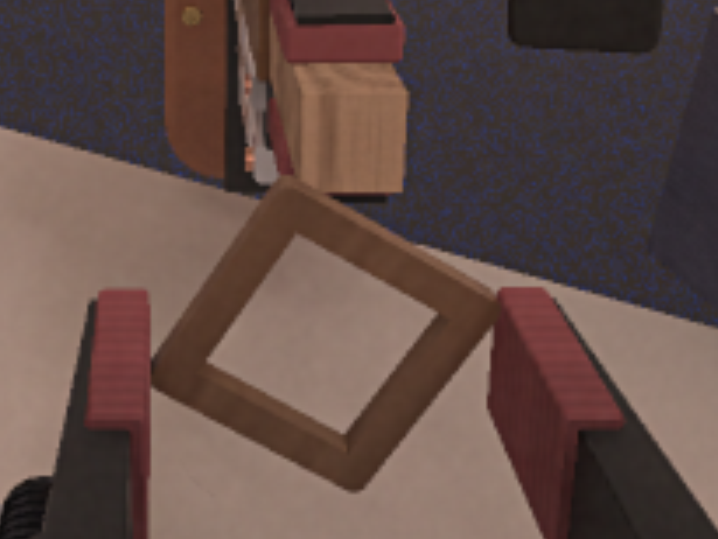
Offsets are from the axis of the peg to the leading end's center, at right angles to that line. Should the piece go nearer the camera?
Yes

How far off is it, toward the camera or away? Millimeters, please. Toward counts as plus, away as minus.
-13 mm

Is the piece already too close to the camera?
No

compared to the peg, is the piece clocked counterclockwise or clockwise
clockwise

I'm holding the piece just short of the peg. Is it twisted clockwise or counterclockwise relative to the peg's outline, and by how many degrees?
Clockwise, 32 degrees.

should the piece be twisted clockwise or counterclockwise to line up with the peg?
counterclockwise

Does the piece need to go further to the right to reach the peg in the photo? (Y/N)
Y

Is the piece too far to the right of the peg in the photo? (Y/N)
N

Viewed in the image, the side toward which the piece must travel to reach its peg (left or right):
Right

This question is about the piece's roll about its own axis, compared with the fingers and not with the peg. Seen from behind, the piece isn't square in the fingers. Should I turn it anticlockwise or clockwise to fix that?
anticlockwise

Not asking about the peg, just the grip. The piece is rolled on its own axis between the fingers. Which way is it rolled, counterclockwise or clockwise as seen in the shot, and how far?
Clockwise, 32°
